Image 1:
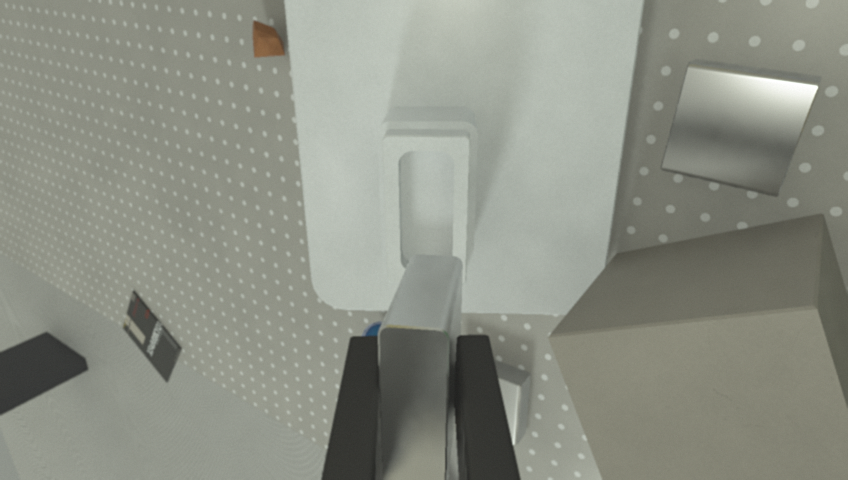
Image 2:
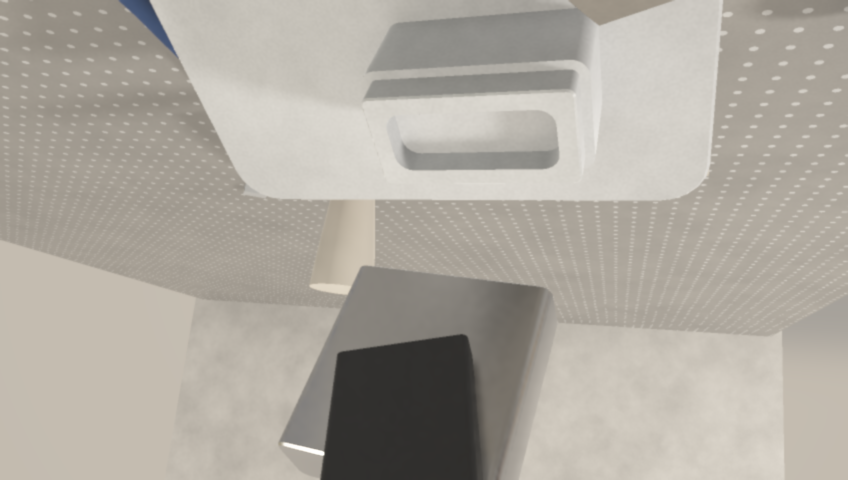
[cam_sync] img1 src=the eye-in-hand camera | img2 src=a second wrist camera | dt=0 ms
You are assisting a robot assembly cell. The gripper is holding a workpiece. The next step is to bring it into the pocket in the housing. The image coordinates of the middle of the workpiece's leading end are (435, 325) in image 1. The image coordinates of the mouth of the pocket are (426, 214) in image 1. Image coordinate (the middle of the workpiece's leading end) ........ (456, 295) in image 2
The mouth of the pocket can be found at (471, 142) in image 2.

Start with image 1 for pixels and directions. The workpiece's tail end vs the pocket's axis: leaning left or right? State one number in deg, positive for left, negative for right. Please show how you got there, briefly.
Leading end at (435, 325)
20 mm back along its center line: (422, 380)
If it were straight, that would be at (431, 391)
The difference has a component of 10.4 px left
At about 5.97 px/mm, that's 10.4 / 5.97 = 1.7 mm
Its tail end leans asin(1.7 / 20) = 5° that way, so its leading end points right
Answer: 5

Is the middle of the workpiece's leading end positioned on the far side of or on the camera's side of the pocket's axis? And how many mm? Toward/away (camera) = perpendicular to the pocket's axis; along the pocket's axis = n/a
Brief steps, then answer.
Image 1: leading end at (435, 325), pocket at (426, 214)
Image 2: leading end at (456, 295), pocket at (471, 142)
Let g be the gap along the axis, d the offset away from image 1's camera, and s the offset to the right in image 1
s ≈ 4.2 mm
In image 1 it looks 21.9 mm out along the axis: 0.37 g + 0.93 d - 0.03 s = 21.9
In image 2 it looks 22.5 mm out along the axis: 0.64 g - 0.25 d - 0.73 s = 22.5
Solving: g = 42.6 mm, d = 6.7 mm
Answer: far side, 6.7 mm

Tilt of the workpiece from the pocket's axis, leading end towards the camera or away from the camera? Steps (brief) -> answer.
If it were straight, the workpiece would be seen about 33° from end-on
It's seen about 28° from end-on
Its tail end leans 33 - 28 = 5° towards the camera, so its leading end points away from the camera
Answer: away
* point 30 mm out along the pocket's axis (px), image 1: (420, 266)
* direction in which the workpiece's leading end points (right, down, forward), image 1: [0.13, -0.32, 0.94]
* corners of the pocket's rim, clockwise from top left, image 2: (382, 115), (554, 109), (561, 169), (399, 170)
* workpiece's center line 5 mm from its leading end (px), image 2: (446, 322)
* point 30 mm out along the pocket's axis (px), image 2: (436, 250)
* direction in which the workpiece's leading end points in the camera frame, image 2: [0.31, -0.76, 0.57]
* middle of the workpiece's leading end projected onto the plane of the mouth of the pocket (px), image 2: (502, 126)
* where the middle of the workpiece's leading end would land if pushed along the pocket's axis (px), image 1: (440, 238)

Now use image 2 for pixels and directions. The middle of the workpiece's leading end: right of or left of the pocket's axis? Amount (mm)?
right, 5.0 mm

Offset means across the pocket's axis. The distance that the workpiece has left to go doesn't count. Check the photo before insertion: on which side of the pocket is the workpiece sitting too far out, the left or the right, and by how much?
The right, 5.0 mm
